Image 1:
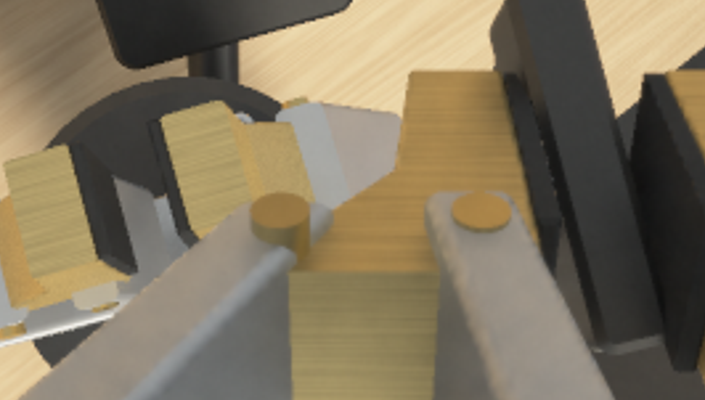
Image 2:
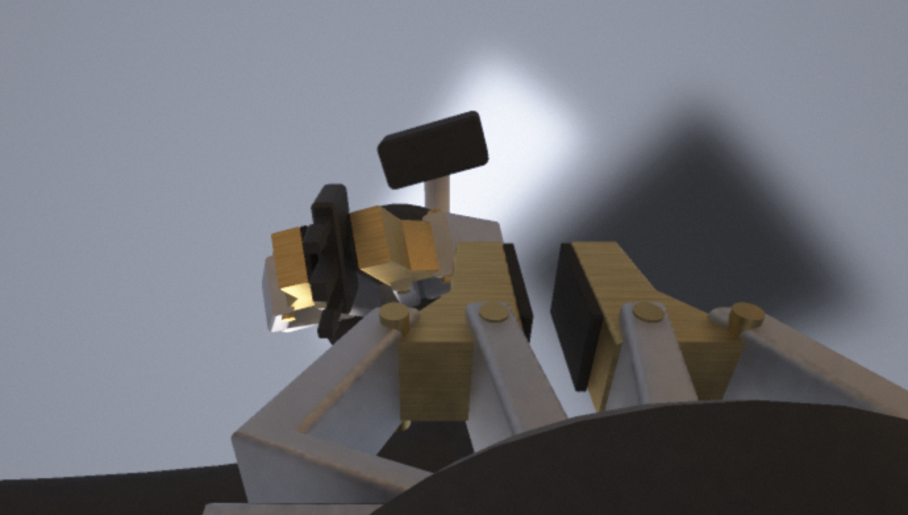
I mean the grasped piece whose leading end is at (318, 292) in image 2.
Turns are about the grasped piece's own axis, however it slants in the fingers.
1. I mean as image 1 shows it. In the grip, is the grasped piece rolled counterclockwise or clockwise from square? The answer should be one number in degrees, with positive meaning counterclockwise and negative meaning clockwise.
14
